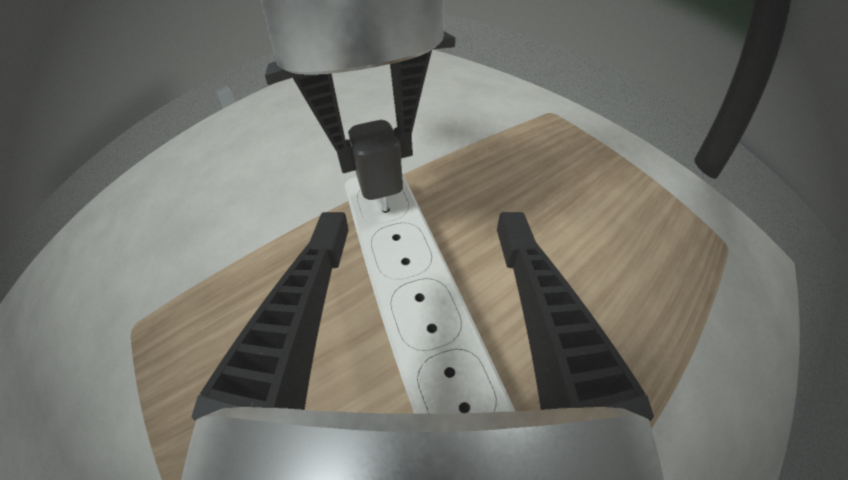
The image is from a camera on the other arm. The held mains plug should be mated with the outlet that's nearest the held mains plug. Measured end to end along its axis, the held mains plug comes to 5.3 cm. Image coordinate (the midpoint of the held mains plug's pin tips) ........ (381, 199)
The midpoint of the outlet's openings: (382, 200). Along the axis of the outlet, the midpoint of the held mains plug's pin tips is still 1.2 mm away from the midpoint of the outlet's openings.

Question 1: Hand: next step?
It's lined up and straight, so guide it straight in.
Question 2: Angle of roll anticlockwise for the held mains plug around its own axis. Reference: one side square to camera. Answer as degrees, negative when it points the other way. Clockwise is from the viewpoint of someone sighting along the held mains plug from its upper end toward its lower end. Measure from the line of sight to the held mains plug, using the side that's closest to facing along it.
8.4
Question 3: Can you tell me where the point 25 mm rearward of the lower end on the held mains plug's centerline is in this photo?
(377, 171)
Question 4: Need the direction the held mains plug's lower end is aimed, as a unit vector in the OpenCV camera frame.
[0.01, 0.63, 0.78]
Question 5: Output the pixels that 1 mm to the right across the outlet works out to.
1.4
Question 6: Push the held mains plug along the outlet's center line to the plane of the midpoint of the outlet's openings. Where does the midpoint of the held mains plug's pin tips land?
(381, 201)
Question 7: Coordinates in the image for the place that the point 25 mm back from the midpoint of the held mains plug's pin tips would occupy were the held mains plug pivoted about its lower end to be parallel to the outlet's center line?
(377, 171)
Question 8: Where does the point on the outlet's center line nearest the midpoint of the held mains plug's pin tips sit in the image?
(382, 199)
